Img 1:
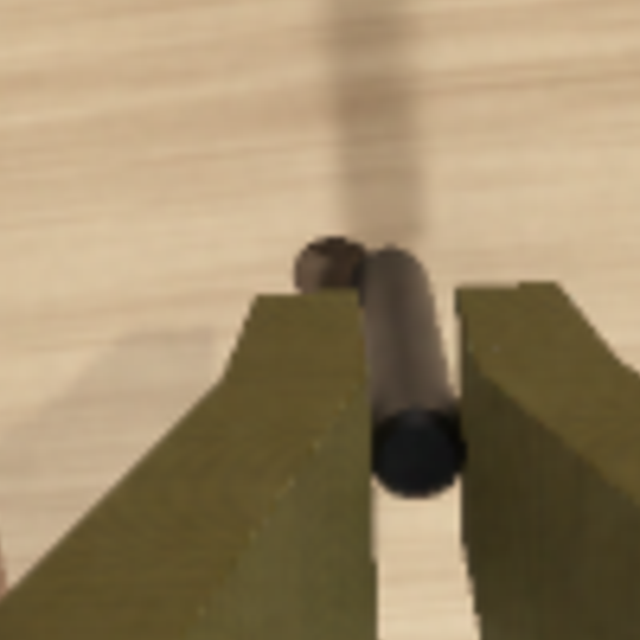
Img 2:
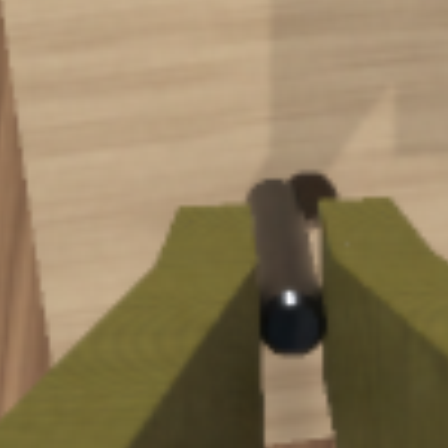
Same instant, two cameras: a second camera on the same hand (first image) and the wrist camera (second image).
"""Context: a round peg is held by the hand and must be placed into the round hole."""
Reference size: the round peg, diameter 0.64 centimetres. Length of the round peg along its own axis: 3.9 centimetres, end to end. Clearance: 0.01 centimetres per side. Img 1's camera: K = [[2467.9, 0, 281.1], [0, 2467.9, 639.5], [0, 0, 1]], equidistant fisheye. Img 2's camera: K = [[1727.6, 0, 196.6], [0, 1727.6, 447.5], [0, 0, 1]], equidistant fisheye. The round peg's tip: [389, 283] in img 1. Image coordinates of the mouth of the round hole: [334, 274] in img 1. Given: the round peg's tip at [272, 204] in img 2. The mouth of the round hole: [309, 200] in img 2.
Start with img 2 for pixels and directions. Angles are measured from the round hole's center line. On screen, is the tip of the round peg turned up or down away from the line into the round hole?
up

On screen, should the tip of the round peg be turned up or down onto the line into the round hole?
down
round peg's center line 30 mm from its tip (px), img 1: [410, 412]
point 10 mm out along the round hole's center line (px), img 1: [333, 335]
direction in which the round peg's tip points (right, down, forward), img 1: [-0.01, -0.42, 0.91]
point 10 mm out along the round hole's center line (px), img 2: [318, 210]
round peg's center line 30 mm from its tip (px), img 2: [287, 295]
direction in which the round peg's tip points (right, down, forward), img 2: [-0.01, -0.42, 0.91]
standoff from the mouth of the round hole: 1.8 mm
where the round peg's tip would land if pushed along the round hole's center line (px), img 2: [271, 202]
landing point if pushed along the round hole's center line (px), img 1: [388, 273]

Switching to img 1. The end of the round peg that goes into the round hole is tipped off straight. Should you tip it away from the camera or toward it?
toward
